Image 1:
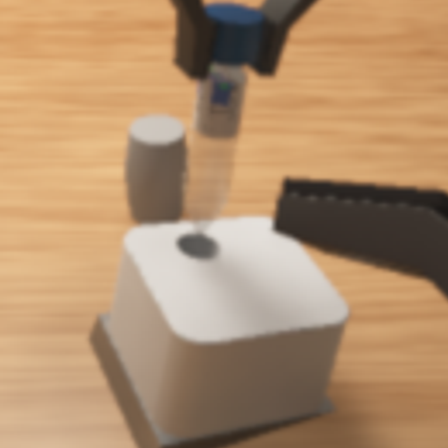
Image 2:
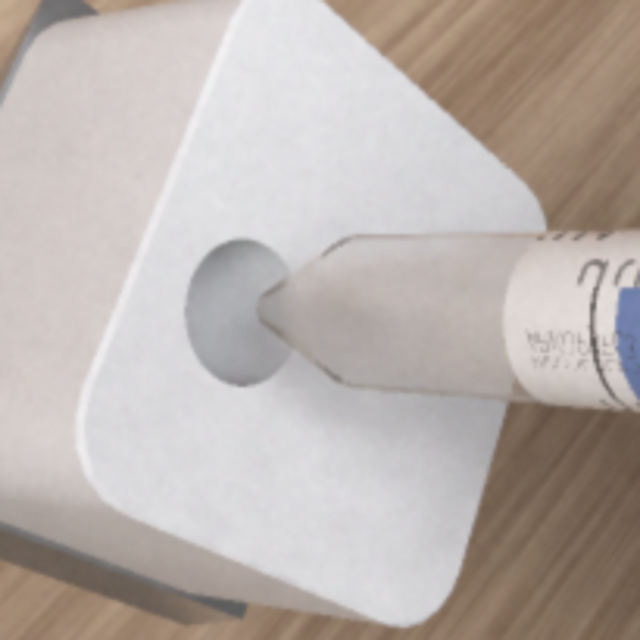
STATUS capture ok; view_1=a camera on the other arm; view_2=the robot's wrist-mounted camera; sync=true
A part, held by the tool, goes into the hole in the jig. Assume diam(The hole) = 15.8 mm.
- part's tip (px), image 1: (199, 231)
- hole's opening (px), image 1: (198, 246)
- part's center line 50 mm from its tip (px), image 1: (220, 96)
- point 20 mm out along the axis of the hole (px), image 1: (209, 195)
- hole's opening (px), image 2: (245, 312)
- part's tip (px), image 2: (270, 308)
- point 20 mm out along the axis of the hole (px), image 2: (384, 312)
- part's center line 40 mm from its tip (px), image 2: (573, 318)
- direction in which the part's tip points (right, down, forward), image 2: [-0.81, -0.03, 0.58]
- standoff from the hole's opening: 5 mm
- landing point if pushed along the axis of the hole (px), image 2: (236, 308)
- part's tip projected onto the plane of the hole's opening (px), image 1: (196, 244)
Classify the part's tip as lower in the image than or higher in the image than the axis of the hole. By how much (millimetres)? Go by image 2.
0 mm
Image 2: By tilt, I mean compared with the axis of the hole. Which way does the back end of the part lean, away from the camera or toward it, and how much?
Toward the camera, 3 degrees.
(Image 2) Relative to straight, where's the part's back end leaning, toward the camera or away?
It's leaning toward the camera.
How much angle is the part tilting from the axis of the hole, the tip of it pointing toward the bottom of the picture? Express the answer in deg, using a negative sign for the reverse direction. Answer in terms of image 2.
-1
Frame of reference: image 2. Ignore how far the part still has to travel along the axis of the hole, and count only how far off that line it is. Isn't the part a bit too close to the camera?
Yes
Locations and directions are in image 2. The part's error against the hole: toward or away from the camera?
Toward
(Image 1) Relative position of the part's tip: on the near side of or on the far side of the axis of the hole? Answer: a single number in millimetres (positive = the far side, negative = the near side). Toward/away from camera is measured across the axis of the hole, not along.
+1
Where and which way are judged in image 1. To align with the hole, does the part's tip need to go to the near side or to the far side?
near side
